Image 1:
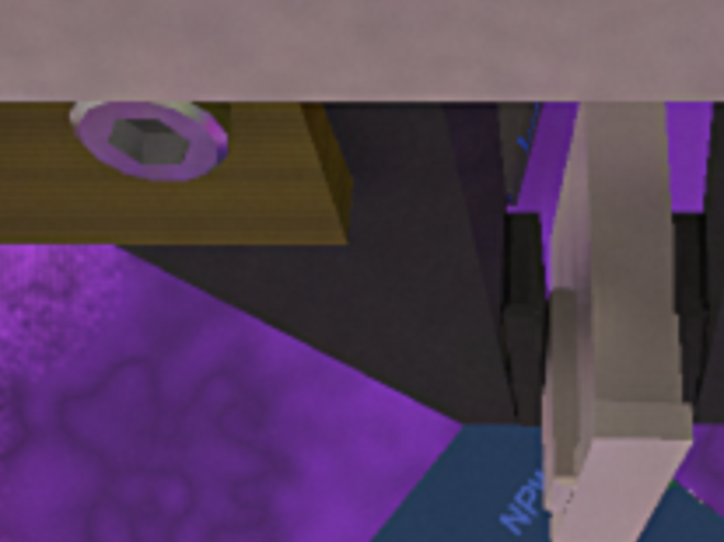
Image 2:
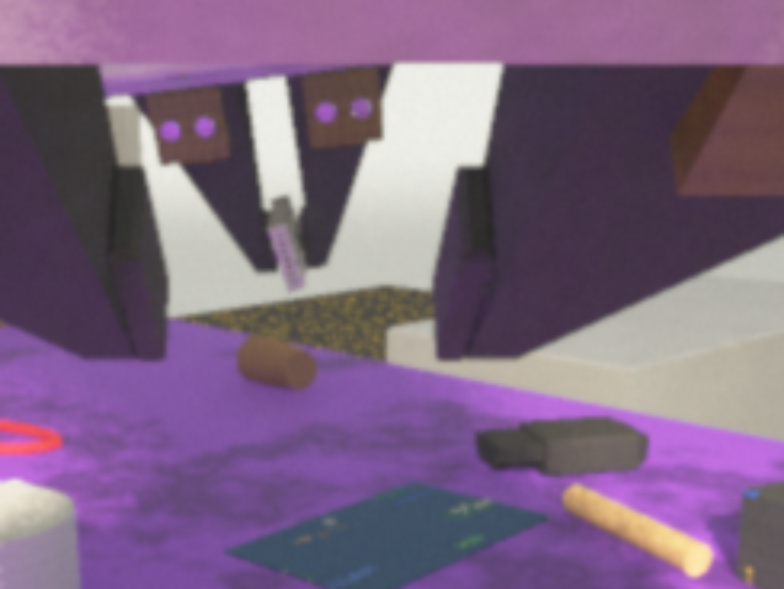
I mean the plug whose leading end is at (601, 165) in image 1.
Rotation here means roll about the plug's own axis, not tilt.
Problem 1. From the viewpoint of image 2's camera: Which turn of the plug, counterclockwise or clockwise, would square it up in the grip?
clockwise

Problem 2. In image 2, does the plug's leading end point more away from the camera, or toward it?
toward
